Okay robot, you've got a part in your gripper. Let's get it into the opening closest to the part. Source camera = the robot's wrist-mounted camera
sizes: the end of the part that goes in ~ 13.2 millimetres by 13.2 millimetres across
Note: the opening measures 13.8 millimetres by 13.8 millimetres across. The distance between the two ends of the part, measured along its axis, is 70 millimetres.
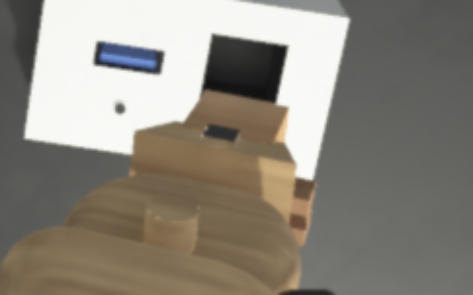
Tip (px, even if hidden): (243, 134)
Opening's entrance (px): (243, 75)
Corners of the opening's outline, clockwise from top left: (211, 33), (289, 45), (273, 117), (197, 105)
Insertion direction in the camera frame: [0.00, -0.27, 0.96]
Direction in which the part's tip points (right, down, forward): [0.29, -0.22, 0.93]
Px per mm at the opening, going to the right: 5.7
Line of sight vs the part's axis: 25°
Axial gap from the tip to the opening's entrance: 23 mm
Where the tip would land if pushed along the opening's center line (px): (231, 79)
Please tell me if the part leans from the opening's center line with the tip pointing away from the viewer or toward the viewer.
Away
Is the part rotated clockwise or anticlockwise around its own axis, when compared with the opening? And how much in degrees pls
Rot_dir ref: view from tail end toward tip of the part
Anticlockwise, 4°
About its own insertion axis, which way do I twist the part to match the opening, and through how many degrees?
Clockwise, through 4 degrees.
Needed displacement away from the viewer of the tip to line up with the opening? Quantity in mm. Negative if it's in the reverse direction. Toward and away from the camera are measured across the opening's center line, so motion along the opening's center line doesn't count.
0
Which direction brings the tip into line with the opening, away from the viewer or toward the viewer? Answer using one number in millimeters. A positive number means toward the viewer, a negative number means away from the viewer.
0
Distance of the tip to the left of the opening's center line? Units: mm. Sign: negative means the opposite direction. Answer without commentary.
2
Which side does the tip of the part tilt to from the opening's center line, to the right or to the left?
Right
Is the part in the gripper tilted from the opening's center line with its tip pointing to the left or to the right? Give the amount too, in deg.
Right, 16°
